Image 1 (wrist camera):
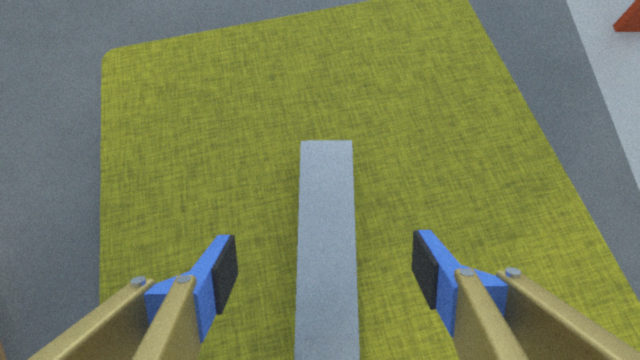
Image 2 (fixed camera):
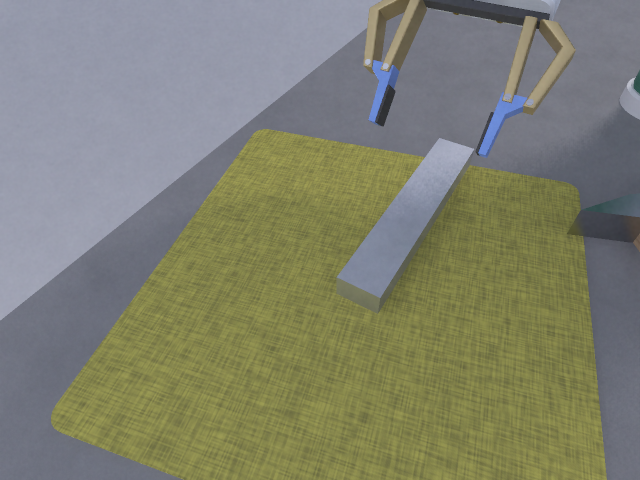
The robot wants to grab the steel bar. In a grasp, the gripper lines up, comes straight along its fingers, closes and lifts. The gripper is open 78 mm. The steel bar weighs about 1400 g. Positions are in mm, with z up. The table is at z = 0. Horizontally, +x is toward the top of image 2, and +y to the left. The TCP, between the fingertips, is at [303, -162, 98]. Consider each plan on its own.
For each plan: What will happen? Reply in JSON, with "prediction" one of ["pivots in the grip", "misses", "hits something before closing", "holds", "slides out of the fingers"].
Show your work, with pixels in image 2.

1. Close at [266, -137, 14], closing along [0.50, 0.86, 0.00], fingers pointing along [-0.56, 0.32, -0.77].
Open fingertips: [348, 230] and [431, 264]
Their height above the table: 14 mm
Way in: clear.
The fingers overlap it by 19 mm from their tips.
Width at the pads: 38 mm
Once gripped, the pads press on it head-on.
Weight: about 1400 g
Center of mass: [413, 213]
That's more twist than the pads can resist.
Answer: {"prediction": "pivots in the grip"}

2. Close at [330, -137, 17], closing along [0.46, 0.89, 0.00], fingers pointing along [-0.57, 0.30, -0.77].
Open fingertips: [345, 181] and [421, 206]
Their height above the table: 17 mm
Way in: a finger hits the steel bar at [430, 193].
Answer: {"prediction": "hits something before closing"}
